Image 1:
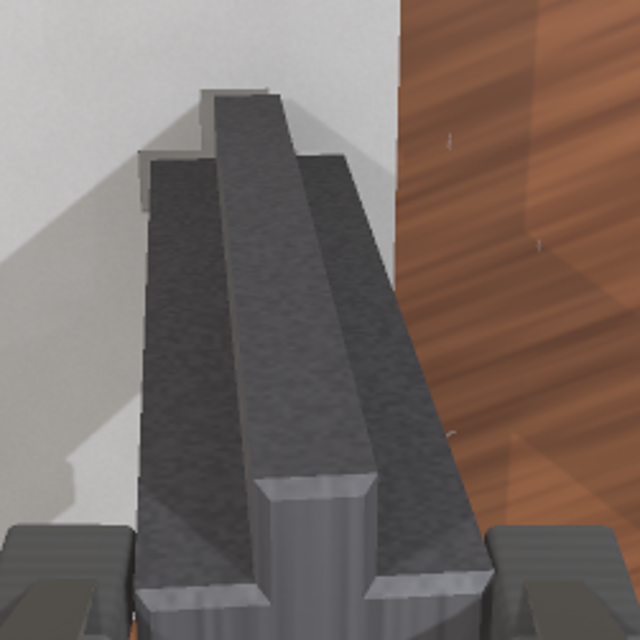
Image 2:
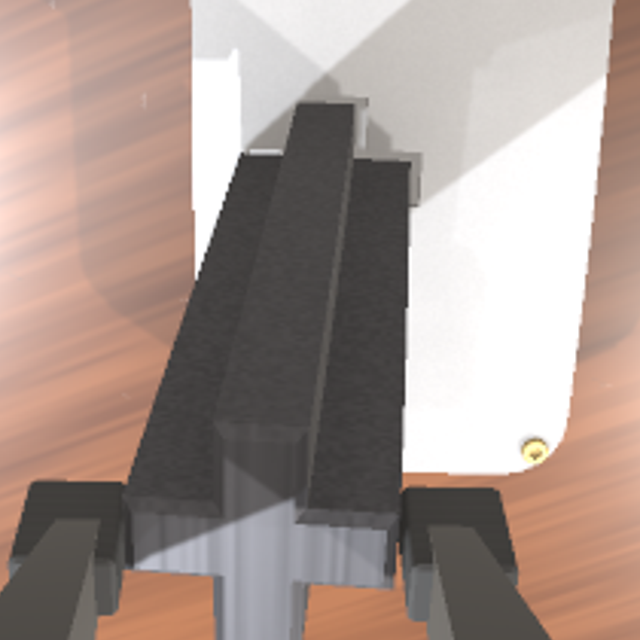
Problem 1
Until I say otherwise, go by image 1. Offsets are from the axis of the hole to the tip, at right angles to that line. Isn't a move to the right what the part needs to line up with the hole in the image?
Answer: No
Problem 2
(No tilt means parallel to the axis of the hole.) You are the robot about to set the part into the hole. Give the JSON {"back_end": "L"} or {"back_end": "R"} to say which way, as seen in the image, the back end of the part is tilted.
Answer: {"back_end": "R"}
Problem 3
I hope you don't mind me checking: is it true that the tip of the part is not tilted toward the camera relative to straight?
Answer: Yes
